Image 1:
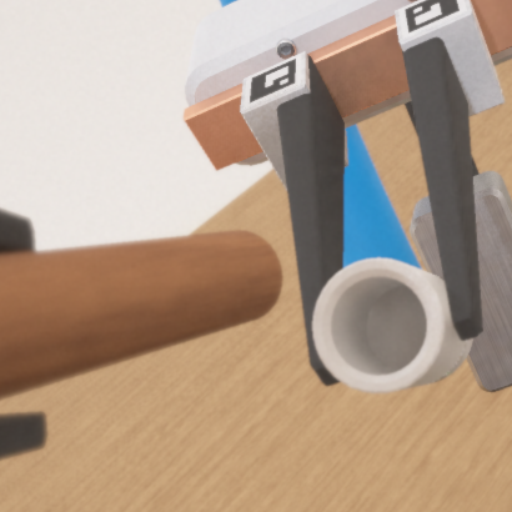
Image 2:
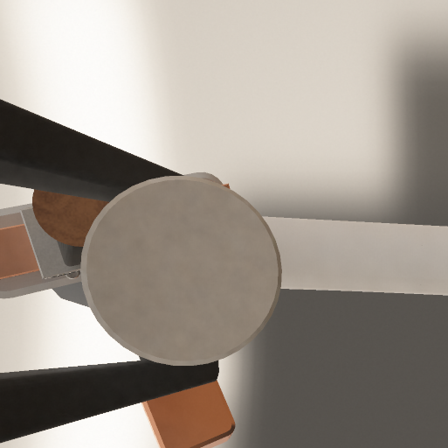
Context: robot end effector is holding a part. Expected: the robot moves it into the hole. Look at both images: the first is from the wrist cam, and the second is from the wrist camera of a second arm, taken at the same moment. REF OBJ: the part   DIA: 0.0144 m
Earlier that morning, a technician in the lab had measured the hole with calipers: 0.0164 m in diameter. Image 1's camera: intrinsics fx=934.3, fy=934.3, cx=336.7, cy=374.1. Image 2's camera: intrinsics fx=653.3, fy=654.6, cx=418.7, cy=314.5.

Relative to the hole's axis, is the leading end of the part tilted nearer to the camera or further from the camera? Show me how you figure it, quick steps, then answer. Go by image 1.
Leading end at x=240, y=276
50 mm back along its center line: x=31, y=319
If it were straight, that would be at x=57, y=243
The difference has a component of 21.7 px further from the camera
At about 8.19 px/mm, that's 21.7 / 8.19 = 2.6 mm
Its back end leans asin(2.6 / 50) = 3° that way, so its leading end points nearer to the camera
Final answer: nearer
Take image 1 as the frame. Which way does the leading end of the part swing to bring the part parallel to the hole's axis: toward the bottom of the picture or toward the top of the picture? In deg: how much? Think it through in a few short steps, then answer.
Leading end at x=240, y=276
50 mm back along its center line: x=31, y=319
If it were straight, that would be at x=57, y=243
The difference has a component of 79.9 px toward the bottom of the picture
At about 9.43 px/mm, that's 79.9 / 9.43 = 8.5 mm
Its back end leans asin(8.5 / 50) = 10° that way, so its leading end points toward the top of the picture
Final answer: down, 10°
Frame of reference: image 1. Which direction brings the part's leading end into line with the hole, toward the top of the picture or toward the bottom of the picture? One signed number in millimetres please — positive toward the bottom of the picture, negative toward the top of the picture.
4.8
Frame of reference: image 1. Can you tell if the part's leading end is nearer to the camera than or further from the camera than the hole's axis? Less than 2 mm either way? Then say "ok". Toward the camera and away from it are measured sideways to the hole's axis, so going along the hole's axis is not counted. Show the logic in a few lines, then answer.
Leading end at x=240, y=276, hole at x=376, y=325
Gap along the axis ≈ 12.8 mm
Pushed straight in, it lands at x=269, y=281
Its miss has a component of 112.0 px further from the camera
Scale that way ≈ 5.72 px/mm
Offset = 112.0 / 5.72 = 19.6 mm
Final answer: further
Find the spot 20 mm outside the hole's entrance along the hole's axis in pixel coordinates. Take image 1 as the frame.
x=342, y=323
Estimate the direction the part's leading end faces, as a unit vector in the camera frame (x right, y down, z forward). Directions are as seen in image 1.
[0.36, -0.19, 0.92]
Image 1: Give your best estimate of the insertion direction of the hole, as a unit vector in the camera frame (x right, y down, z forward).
[0.29, -0.03, 0.96]
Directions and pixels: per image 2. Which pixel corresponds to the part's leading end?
x=79, y=204
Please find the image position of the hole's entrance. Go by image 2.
x=167, y=287
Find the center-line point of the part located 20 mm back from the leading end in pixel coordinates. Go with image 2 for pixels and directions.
x=98, y=210
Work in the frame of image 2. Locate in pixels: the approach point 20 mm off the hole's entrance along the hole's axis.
x=160, y=294
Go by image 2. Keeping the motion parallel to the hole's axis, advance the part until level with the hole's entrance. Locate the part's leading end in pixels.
x=74, y=190
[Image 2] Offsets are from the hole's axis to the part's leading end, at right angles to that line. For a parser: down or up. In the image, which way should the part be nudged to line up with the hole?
down
